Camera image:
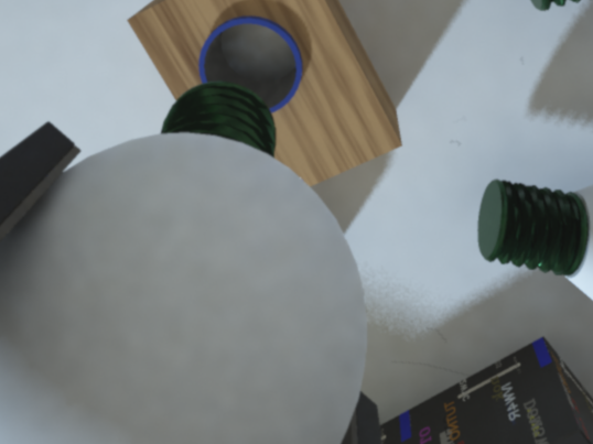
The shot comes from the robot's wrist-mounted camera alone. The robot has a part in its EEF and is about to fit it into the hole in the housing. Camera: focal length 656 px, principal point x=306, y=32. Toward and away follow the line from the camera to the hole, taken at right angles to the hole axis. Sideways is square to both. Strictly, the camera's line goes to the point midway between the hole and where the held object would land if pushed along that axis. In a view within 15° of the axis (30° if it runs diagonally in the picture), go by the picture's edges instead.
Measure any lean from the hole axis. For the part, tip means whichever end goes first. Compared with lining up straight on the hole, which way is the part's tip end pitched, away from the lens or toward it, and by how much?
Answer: Toward the lens, 3°

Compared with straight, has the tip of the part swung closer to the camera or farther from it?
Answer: closer

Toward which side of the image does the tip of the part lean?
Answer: Left
